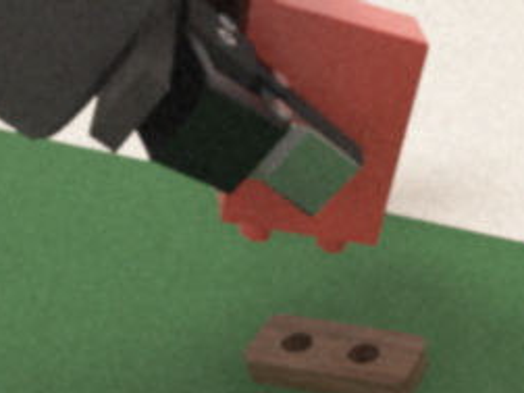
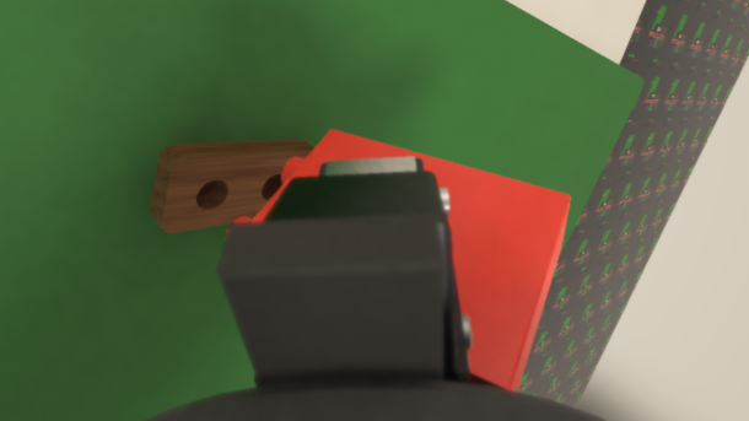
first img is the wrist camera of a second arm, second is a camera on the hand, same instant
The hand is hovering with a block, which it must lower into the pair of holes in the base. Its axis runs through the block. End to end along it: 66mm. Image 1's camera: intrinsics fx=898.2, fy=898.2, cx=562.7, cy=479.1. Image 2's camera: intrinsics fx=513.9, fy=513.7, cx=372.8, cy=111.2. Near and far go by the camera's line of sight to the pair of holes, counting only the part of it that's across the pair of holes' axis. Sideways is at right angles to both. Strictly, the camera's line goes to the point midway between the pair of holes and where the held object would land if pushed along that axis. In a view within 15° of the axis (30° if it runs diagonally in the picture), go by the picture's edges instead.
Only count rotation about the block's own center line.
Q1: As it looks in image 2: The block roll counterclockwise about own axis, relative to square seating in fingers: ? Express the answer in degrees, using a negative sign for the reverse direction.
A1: 4.7
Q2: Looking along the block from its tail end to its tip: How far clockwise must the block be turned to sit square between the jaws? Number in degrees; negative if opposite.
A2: 4.7
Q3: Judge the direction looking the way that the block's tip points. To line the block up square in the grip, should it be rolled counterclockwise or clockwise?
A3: clockwise
